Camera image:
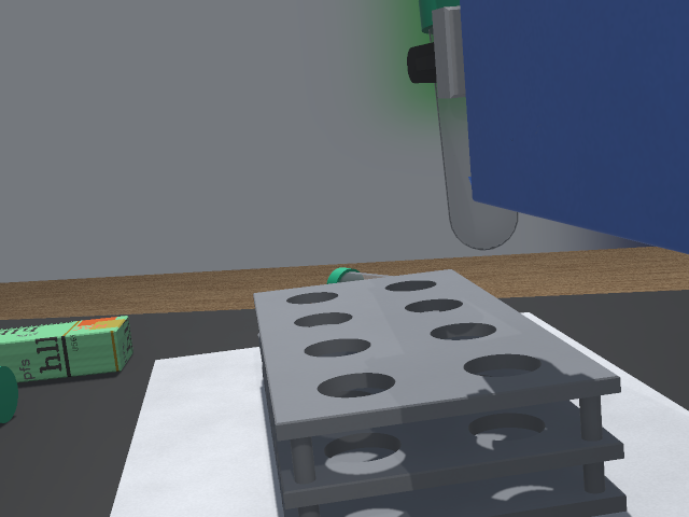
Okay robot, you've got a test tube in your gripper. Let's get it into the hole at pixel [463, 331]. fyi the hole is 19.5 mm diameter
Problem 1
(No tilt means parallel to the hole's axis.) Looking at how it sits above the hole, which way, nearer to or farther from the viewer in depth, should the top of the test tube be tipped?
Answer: Toward the viewer
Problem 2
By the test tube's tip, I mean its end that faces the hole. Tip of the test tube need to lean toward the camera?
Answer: No
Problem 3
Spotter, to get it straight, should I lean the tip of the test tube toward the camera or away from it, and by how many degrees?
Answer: Away from the camera, 5°
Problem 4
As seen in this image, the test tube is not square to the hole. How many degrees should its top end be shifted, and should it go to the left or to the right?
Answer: 2 degrees, to the right
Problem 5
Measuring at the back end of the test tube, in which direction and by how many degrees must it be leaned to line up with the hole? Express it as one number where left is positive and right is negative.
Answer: -2°
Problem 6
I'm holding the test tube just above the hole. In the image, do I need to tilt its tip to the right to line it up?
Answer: No
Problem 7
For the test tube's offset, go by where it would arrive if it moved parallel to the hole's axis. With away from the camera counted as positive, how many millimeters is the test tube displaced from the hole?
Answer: -19.6 mm
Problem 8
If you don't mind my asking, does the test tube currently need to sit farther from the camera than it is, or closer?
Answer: farther
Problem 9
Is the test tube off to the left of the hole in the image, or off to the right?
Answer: It's off to the right.
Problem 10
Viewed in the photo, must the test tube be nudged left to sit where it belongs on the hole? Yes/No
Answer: Yes
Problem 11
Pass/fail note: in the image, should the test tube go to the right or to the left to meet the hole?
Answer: To the left
